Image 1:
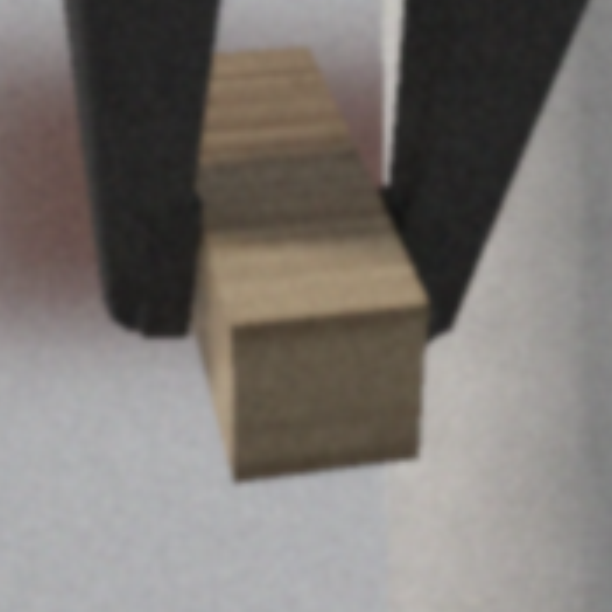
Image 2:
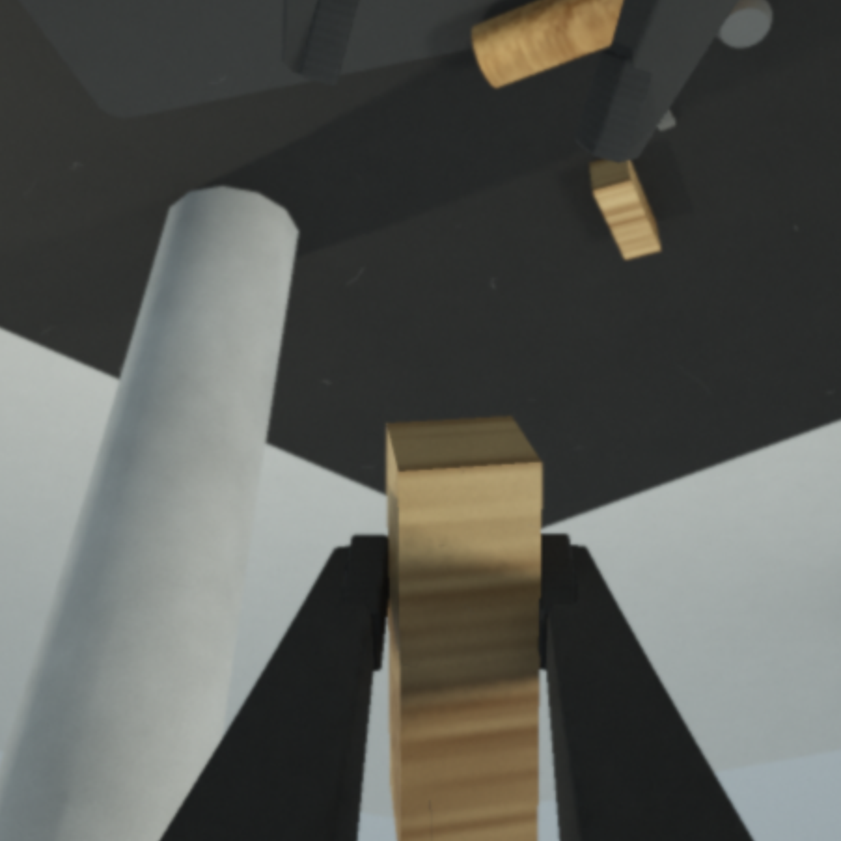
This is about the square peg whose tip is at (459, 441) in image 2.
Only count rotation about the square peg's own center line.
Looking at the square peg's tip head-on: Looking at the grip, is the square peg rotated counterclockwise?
Yes

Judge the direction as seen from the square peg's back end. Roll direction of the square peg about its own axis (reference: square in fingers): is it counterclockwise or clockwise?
Clockwise

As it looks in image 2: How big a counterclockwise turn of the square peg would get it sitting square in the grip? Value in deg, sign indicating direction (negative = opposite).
-9.6
